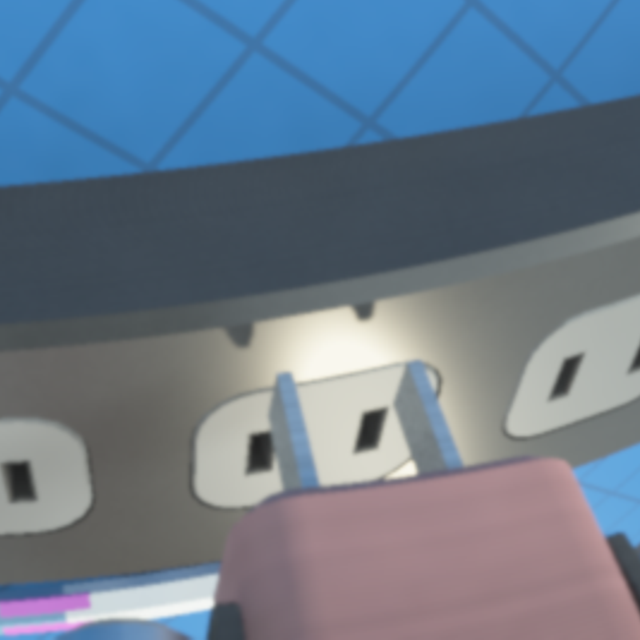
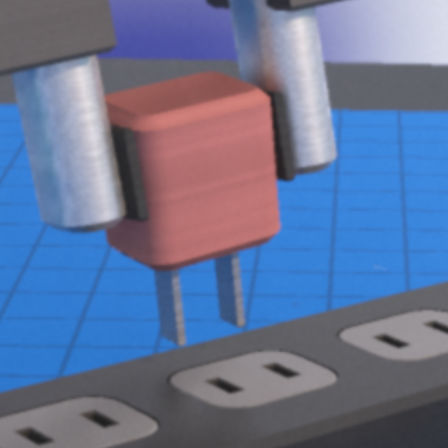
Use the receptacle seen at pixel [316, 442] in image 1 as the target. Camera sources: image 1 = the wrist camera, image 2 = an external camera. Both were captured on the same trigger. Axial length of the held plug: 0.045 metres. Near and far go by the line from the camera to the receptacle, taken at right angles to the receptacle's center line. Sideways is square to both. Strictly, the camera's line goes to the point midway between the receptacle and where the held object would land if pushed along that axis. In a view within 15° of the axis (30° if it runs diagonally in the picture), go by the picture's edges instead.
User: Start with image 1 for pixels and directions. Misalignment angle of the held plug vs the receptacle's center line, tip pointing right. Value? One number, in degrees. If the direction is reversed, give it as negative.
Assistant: 5
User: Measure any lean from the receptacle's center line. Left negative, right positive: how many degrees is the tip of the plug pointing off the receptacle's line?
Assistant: 5°
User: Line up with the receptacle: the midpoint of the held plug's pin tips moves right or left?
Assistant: Left
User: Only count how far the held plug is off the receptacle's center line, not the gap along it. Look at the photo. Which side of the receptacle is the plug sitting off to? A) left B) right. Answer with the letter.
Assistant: B
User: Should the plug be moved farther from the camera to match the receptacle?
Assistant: Yes
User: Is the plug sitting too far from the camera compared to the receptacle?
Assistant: No
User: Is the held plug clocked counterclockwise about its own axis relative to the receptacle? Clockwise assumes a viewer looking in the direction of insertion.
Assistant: No
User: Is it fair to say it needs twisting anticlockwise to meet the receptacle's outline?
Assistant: Yes
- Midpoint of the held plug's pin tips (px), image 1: [343, 386]
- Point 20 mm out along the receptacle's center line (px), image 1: [370, 591]
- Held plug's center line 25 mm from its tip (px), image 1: [409, 611]
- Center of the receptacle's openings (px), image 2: [253, 377]
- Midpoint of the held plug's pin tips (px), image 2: [203, 332]
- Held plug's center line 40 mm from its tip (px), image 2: [182, 119]
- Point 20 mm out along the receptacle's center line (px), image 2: [251, 270]
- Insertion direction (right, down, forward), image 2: [-0.02, 0.90, 0.43]
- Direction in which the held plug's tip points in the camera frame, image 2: [0.04, 0.88, 0.48]
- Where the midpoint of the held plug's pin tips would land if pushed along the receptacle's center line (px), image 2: [204, 355]
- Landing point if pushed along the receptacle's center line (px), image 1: [330, 353]
